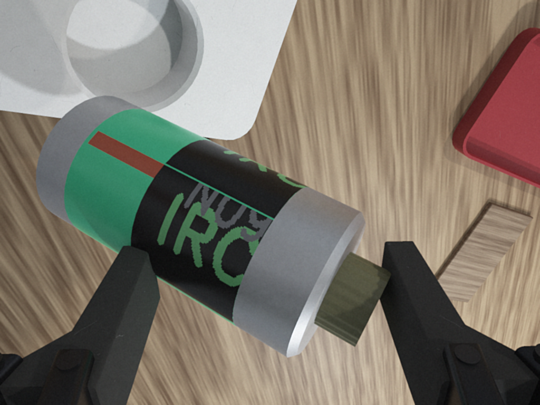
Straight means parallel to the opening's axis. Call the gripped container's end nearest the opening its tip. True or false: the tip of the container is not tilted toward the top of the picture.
False
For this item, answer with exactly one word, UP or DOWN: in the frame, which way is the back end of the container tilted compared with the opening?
DOWN
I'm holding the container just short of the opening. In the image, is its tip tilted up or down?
Up
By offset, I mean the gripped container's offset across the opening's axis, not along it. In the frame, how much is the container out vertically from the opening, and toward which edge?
22.4 mm, toward the bottom edge
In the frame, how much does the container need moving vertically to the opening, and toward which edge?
22.4 mm, toward the top edge
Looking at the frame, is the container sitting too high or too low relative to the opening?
Too low
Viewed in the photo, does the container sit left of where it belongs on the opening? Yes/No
Yes
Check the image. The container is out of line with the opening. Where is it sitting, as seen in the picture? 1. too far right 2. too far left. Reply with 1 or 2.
2
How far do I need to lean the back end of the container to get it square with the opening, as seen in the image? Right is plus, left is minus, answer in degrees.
-30.3°
